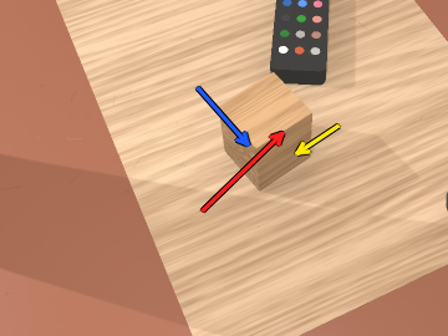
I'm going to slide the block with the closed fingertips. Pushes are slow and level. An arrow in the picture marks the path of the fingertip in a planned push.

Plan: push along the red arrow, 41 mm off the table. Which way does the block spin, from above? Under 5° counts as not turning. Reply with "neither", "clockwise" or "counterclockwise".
counterclockwise
